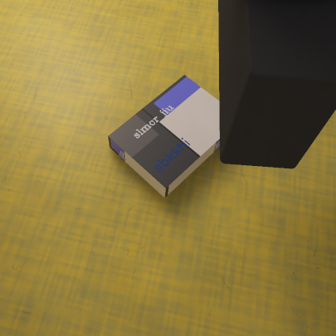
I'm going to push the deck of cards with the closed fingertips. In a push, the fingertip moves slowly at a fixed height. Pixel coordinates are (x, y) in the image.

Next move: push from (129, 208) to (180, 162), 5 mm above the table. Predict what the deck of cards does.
It slides, and turns counterclockwise by about 20° (seen from above).
